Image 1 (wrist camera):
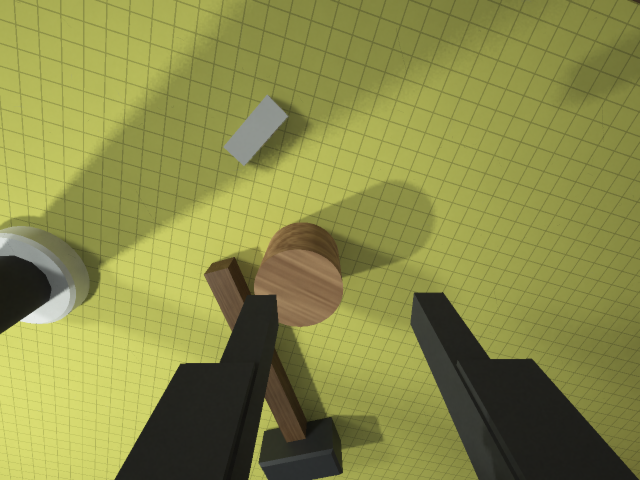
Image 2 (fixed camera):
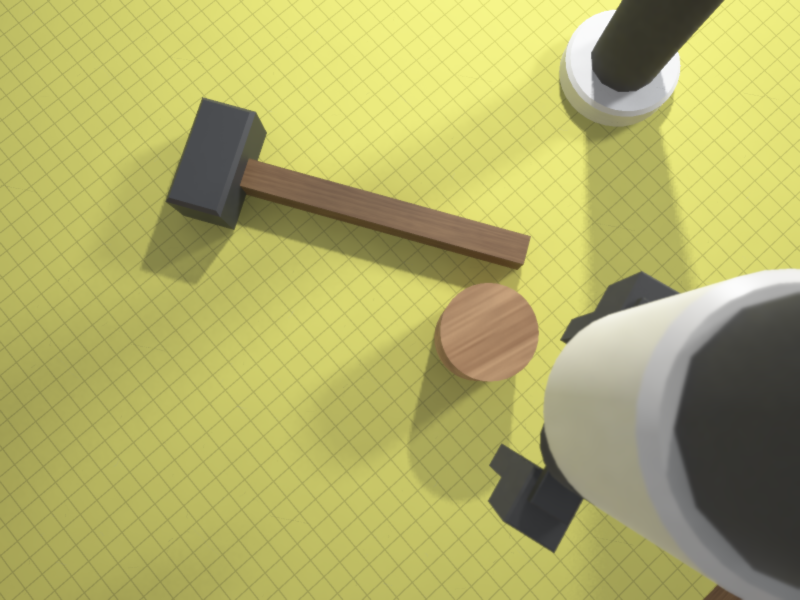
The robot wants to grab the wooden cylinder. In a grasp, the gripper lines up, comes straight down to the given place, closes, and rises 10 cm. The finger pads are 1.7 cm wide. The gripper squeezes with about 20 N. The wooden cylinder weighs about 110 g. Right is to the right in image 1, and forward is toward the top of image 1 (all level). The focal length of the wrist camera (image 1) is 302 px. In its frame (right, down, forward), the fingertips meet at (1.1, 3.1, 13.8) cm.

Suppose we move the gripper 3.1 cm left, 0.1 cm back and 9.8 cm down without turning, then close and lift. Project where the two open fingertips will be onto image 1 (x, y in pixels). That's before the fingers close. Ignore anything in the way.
(253, 235) and (333, 233)

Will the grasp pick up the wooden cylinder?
No.

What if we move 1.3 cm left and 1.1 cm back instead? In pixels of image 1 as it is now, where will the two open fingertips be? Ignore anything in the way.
(251, 328) and (380, 326)

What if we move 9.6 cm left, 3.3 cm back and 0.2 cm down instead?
(90, 362) and (211, 361)
